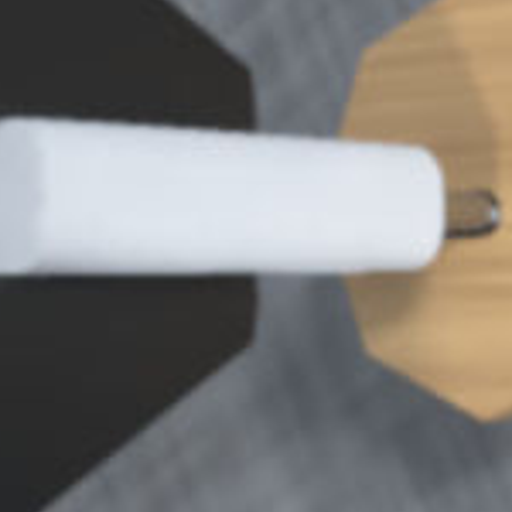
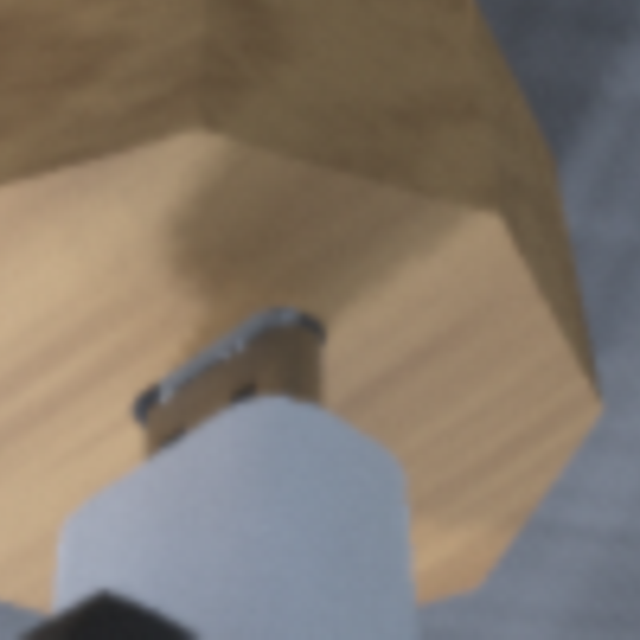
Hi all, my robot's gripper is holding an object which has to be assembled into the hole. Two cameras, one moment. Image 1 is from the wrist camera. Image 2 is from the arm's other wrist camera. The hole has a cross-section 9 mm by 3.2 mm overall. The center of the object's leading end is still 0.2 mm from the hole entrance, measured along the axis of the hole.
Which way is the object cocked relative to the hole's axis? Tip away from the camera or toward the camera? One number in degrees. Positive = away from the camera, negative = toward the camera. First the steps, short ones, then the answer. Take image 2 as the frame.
If it were straight, the object would be seen about 43° from end-on
It's seen about 43° from end-on
Its rear end leans 43 - 43 = 0°
Answer: 0
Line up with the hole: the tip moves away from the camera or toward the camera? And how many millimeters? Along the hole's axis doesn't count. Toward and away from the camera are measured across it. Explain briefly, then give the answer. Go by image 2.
Image 2: tip at (232, 380), hole at (227, 375)
Image 1: tip at (448, 212), hole at (450, 215)
Let g be the gap along the axis, d the offset away from image 2's camera, and s the offset to the right in image 2
s ≈ 0.2 mm
In image 2 it looks 0.2 mm out along the axis: 0.68 g + 0.74 d = 0.2
In image 1 it looks 0.2 mm out along the axis: 0.65 g - 0.52 d + 0.55 s = 0.2
Solving: g = 0.2 mm, d = 0.1 mm
Answer: toward, 0.1 mm
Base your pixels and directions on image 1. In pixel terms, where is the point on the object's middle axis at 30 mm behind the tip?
(93, 202)
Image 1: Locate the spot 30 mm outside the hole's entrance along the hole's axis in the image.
(98, 206)
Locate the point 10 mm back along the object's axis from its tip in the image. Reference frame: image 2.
(230, 559)
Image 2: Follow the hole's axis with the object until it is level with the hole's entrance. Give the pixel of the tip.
(232, 377)
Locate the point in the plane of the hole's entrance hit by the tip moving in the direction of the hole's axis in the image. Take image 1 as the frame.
(449, 212)
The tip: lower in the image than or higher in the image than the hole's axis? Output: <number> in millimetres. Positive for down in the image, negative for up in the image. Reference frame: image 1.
-0.2
